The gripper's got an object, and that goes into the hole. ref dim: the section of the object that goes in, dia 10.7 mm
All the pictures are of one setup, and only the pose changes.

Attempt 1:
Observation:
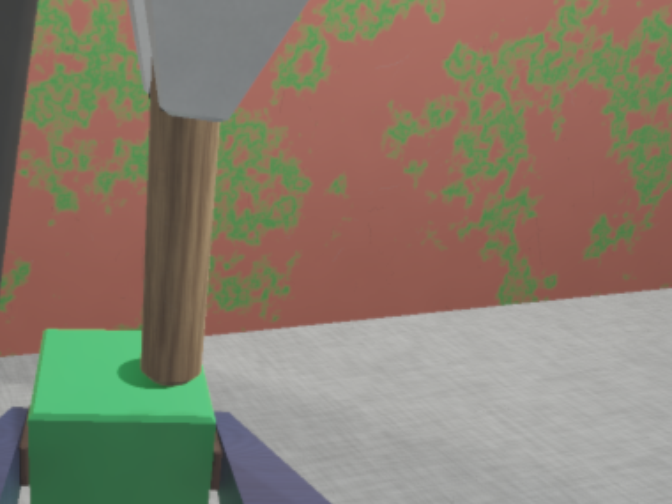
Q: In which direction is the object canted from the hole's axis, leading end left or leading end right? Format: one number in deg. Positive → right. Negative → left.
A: 0
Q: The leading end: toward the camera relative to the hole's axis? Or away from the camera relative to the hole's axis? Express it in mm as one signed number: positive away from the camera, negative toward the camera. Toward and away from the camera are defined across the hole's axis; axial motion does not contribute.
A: -14.7
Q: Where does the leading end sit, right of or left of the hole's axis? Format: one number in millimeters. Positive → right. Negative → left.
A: 3.4
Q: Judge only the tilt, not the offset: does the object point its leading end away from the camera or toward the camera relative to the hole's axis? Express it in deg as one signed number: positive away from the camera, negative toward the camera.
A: 0
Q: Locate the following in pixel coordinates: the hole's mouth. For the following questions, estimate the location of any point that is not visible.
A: [152, 372]

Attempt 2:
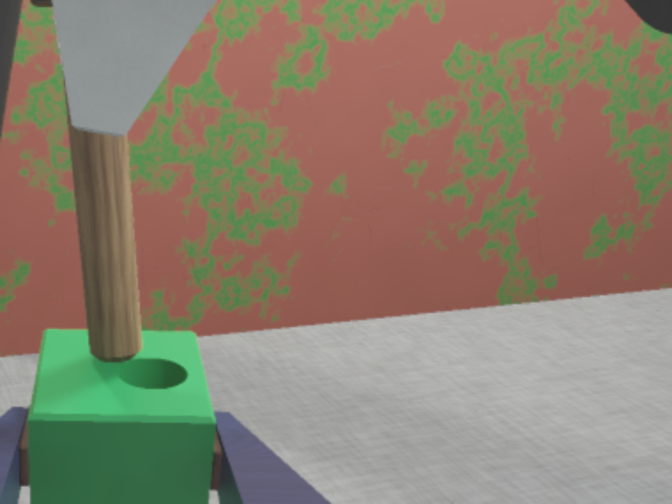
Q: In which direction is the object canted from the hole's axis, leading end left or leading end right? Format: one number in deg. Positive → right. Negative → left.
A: 6
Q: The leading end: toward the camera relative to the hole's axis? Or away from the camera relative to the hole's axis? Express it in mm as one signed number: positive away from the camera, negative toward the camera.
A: 5.2
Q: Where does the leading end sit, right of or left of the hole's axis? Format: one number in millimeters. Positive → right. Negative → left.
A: -7.3
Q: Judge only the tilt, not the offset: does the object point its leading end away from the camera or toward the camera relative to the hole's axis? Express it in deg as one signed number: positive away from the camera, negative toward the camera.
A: -7
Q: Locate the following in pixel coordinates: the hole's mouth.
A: [152, 372]

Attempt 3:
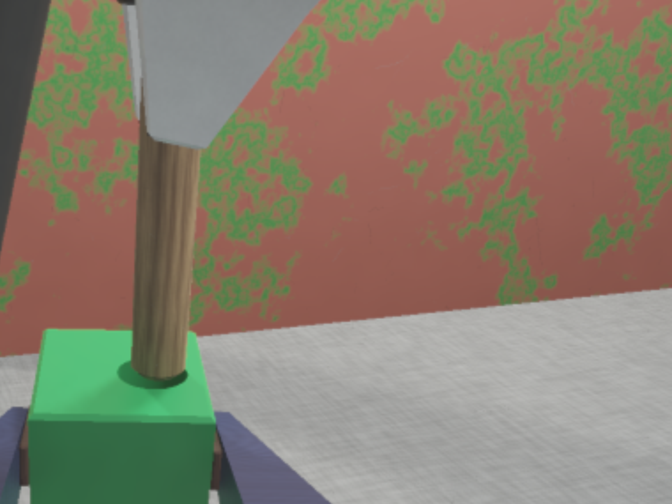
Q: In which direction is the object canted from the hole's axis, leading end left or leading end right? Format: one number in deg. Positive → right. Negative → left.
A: 0
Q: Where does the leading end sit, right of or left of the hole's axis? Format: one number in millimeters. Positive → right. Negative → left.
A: 1.0
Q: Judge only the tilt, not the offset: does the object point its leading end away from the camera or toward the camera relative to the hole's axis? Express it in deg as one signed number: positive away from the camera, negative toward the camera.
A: 0
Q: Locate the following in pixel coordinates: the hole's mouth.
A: [152, 372]

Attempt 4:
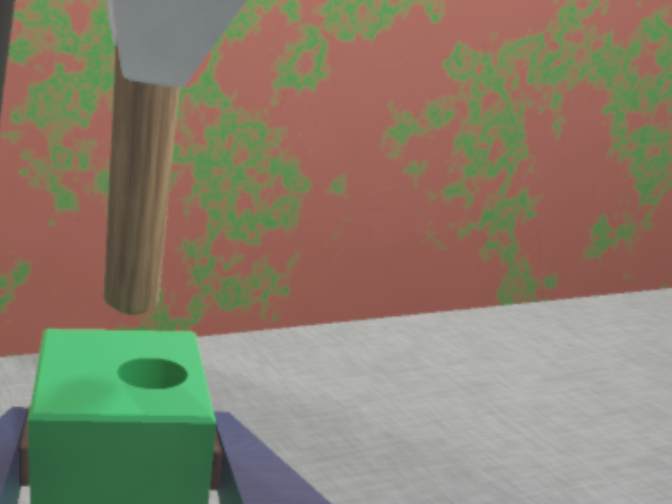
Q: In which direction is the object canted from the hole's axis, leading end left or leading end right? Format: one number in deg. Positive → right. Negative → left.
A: -2
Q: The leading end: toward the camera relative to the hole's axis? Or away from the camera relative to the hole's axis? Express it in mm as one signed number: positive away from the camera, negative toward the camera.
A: 4.2
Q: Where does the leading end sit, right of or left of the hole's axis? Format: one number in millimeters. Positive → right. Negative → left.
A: -4.8
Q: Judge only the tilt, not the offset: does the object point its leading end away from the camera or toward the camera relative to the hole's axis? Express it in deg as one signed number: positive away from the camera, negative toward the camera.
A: 11
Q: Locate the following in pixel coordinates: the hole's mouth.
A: [152, 372]

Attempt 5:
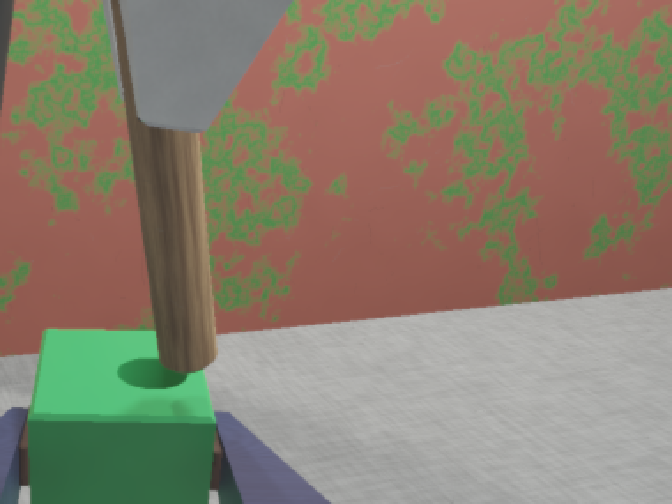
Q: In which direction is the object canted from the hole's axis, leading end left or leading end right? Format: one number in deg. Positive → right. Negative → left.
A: 9
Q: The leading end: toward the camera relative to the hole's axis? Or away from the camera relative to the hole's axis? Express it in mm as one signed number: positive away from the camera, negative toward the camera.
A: -7.8
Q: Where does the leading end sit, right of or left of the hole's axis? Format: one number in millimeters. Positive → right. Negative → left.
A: 6.8
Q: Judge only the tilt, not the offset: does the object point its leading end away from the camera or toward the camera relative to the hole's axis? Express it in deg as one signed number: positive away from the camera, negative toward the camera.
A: 9
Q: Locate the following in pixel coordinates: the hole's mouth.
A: [152, 372]

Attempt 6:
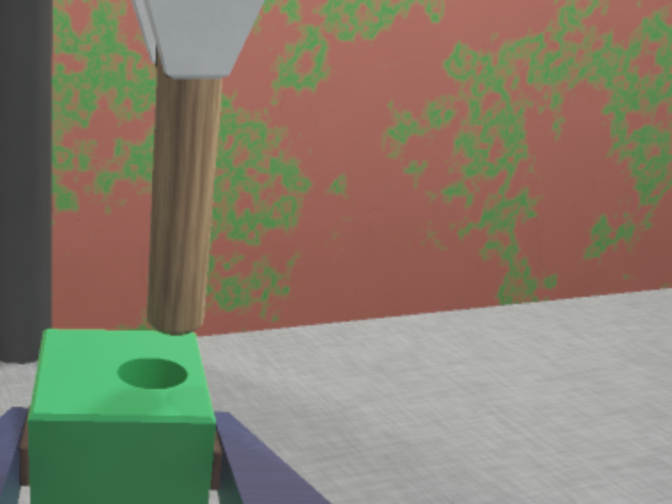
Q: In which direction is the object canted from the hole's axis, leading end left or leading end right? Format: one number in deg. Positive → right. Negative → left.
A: 0
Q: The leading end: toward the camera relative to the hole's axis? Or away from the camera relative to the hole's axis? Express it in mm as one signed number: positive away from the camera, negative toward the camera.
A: -1.7
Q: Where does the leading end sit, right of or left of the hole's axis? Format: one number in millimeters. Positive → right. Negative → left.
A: 3.7
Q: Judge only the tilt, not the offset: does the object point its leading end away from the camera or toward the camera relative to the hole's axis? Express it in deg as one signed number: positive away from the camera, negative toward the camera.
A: 0
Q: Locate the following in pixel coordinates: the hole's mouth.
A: [152, 372]

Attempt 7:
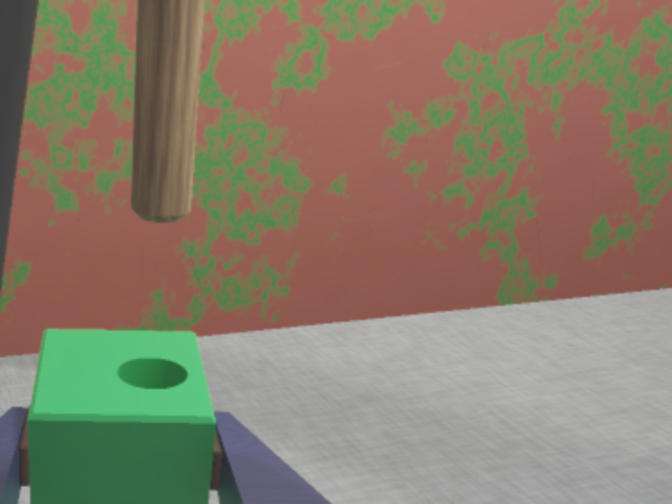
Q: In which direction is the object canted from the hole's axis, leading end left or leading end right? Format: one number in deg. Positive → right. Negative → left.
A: 0
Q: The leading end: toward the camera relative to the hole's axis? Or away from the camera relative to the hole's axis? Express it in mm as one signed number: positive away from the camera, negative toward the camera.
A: 0.0
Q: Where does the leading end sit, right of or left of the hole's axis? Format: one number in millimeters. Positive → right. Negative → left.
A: 0.0
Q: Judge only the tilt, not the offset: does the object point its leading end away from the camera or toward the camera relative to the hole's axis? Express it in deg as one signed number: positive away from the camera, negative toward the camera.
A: 0
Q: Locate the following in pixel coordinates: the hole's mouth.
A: [152, 372]

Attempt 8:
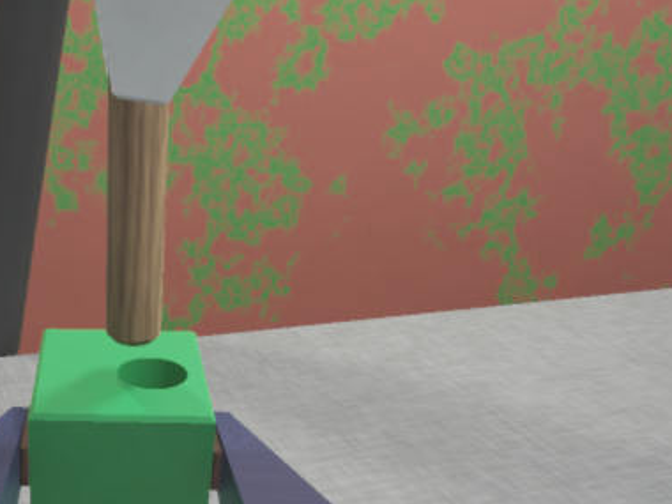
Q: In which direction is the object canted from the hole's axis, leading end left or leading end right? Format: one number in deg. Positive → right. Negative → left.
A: 1
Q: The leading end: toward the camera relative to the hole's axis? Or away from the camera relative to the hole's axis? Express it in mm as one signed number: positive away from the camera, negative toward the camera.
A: 2.1
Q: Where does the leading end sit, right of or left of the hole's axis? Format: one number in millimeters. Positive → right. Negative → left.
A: -4.0
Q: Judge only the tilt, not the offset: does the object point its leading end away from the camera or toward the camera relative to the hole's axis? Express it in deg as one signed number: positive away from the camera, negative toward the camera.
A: -4
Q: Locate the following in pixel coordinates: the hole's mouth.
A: [152, 372]
